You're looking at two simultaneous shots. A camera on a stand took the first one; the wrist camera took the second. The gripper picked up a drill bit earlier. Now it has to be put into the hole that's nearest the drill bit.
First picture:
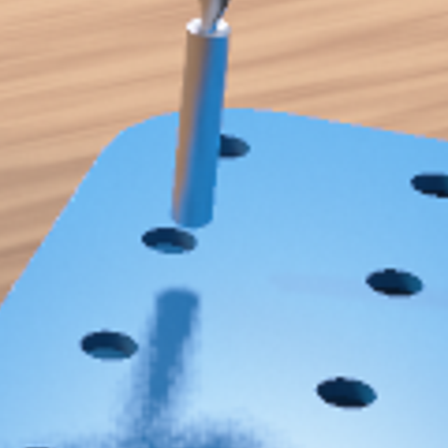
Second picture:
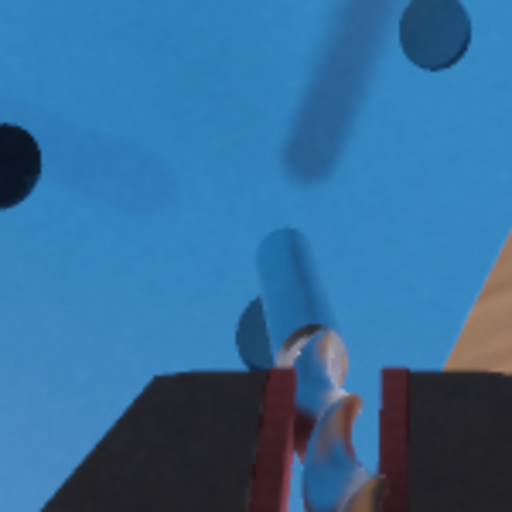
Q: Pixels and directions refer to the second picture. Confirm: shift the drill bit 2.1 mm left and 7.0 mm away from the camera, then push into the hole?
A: Yes. It's already straight, so go ahead.
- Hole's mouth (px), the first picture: (169, 240)
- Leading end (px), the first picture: (190, 221)
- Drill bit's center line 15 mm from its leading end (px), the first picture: (202, 103)
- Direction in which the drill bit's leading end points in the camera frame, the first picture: [-0.02, 0.87, 0.50]
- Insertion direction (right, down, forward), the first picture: [-0.02, 0.87, 0.50]
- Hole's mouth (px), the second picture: (275, 334)
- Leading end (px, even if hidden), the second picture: (284, 259)
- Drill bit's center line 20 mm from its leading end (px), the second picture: (306, 343)
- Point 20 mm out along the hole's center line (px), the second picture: (295, 427)
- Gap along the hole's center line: 6.4 mm
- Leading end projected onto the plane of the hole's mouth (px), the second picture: (278, 236)
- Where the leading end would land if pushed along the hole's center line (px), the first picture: (186, 270)
